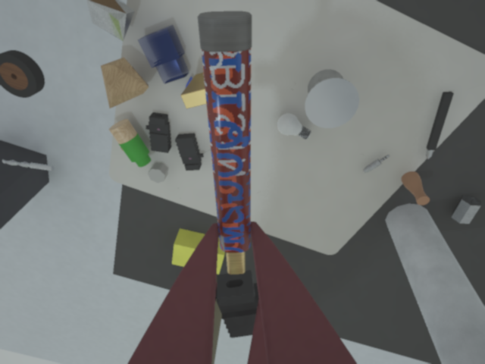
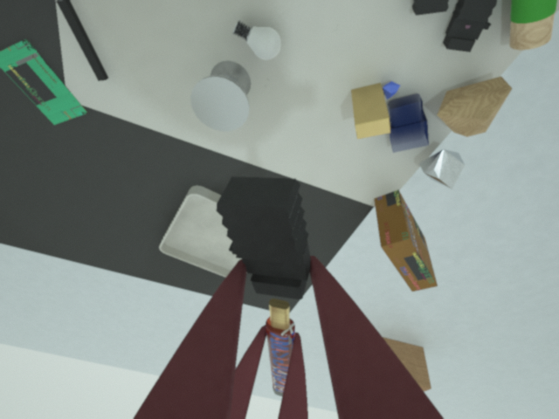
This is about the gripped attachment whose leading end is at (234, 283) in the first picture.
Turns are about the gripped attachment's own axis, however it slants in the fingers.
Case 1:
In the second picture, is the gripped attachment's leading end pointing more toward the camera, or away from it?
Away
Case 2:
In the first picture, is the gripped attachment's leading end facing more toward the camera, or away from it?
Toward
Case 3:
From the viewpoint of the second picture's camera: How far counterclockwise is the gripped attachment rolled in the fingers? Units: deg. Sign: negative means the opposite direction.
-17
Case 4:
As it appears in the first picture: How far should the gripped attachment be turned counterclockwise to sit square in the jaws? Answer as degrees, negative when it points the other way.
-17
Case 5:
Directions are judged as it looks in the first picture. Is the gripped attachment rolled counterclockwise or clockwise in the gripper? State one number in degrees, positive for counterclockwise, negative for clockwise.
+17
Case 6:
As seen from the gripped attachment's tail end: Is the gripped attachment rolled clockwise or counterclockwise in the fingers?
Clockwise
